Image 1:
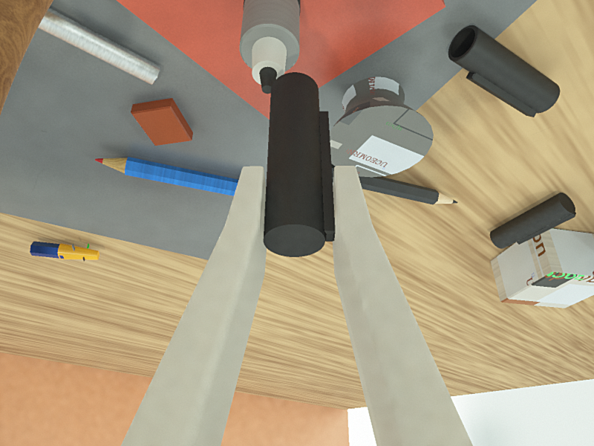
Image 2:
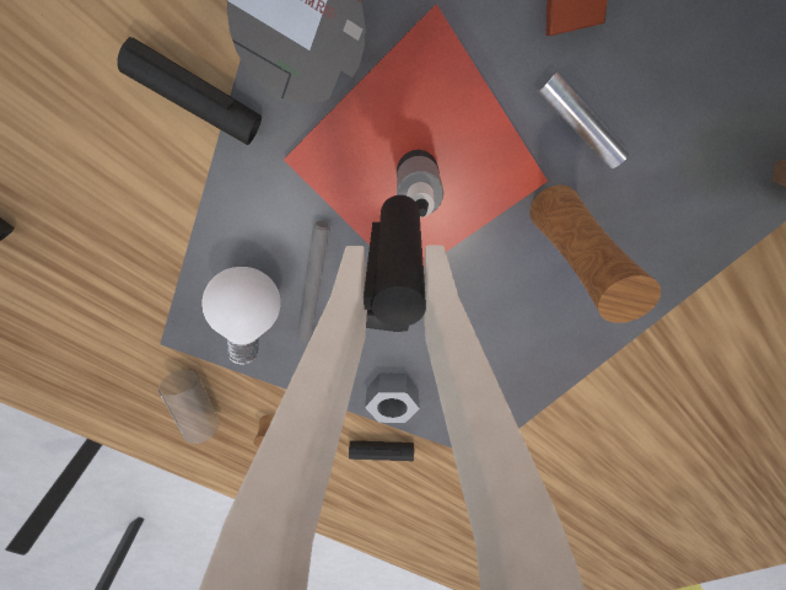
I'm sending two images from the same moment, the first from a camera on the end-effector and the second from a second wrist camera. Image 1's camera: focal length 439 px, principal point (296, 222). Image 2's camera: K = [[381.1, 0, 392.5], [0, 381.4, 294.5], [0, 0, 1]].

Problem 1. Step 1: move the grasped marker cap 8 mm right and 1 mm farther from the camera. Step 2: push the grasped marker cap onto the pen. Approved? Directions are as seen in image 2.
No. Tilt the grasped marker cap's back end 4 degrees closer to the camera, pivoting on its leading end. Then make that move, and slide it straight on.
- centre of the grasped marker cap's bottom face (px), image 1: (294, 91)
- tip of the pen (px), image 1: (267, 89)
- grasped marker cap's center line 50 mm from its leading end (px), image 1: (294, 236)
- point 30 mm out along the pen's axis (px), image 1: (262, 172)
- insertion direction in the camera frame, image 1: [0.01, -0.86, 0.51]
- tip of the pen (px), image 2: (422, 212)
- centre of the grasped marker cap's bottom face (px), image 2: (400, 212)
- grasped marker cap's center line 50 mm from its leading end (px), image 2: (399, 303)
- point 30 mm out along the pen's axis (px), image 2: (427, 254)
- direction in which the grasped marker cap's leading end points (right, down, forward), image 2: [0.02, -0.64, 0.77]
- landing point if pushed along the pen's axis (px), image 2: (400, 211)
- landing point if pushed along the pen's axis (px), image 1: (294, 90)
